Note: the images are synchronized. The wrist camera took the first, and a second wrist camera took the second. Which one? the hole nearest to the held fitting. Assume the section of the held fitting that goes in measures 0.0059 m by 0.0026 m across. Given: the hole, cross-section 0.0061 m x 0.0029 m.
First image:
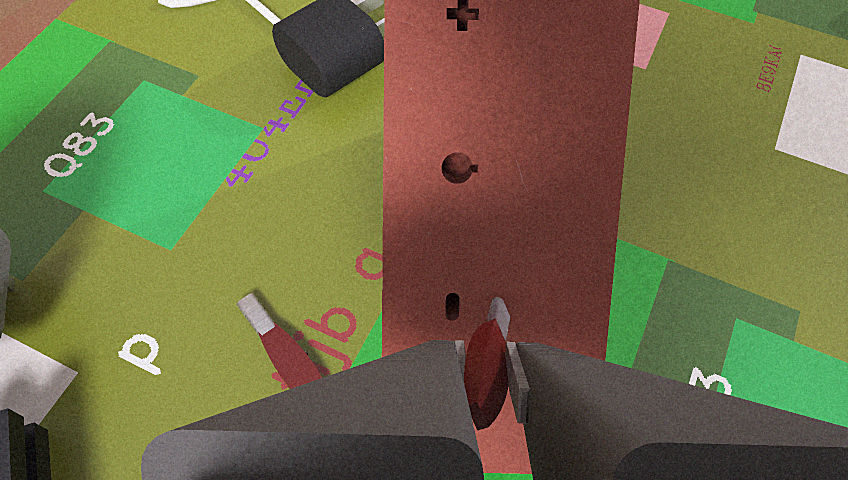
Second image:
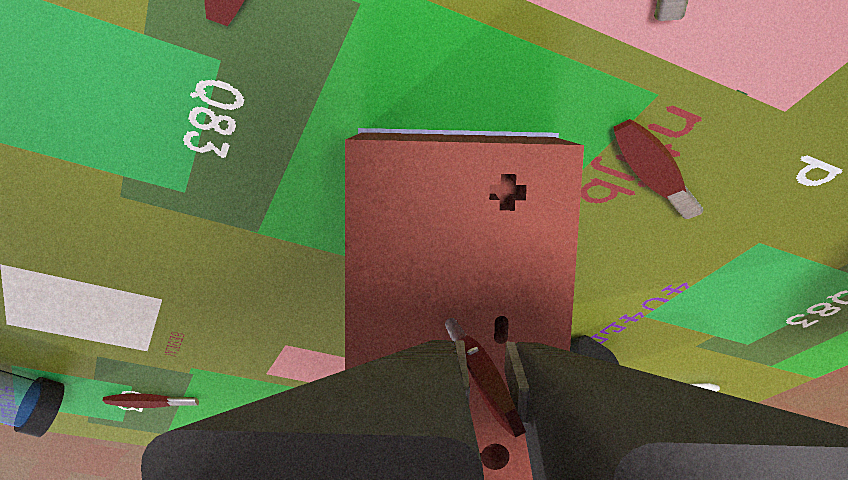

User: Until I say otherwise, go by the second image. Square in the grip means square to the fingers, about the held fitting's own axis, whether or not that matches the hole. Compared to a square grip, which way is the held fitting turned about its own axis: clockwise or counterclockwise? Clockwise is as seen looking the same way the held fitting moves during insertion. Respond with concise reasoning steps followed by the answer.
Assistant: Across its tip, its midline runs from (448, 332) to (459, 327)
Square in the fingers, that would run from (447, 330) to (460, 330)
So it's rolled about 25° counterclockwise
Final answer: Counterclockwise
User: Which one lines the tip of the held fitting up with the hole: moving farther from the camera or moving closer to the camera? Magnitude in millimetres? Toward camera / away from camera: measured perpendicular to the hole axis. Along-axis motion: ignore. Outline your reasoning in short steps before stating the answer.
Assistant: The second image: tip at (454, 330), hole at (501, 329)
The first image: tip at (500, 309), hole at (452, 306)
Let g be the gap along the axis, d the offset away from the second image's camera, and s the offset to the right in the second image
s ≈ -9.6 mm
In the second image it looks -2.7 mm out along the axis: 0.34 g + 0.94 d + 0.09 s = -2.7
In the first image it looks 1.4 mm out along the axis: 0.34 g - 0.93 d + 0.11 s = 1.4
Solving: g = 0.9 mm, d = -2.3 mm
Final answer: Farther, 2.3 mm
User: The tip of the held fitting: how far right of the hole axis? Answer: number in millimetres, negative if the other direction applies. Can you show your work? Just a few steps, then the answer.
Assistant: Tip at (454, 330), hole at (501, 329)
Gap along the axis ≈ 1.0 mm
Pushed straight in, it lands at (453, 328)
Its miss has a component of 46.2 px left
Scale that way ≈ 4.82 px/mm
Offset = 46.2 / 4.82 = 9.6 mm
Final answer: -9.6
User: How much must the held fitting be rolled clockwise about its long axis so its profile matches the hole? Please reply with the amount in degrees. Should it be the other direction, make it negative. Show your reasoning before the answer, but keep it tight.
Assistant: Across its tip, its midline runs from (448, 332) to (459, 327)
Matched to the hole, that would run from (447, 330) to (460, 330)
So it's rolled about 25° counterclockwise
Final answer: 25
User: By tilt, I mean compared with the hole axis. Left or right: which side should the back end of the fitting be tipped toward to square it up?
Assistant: Left
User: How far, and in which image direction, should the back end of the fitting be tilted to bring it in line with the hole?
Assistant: 10° to the left
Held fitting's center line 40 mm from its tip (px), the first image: (479, 404)
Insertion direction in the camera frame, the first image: [0.01, -0.25, 0.97]
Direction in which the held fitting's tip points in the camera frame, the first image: [0.18, -0.26, 0.95]
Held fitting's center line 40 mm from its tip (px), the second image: (508, 412)
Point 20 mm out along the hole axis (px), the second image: (512, 366)
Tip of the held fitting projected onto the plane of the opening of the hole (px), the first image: (500, 308)
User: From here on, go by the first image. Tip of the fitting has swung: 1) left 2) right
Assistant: 2
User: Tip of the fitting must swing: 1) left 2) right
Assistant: 1
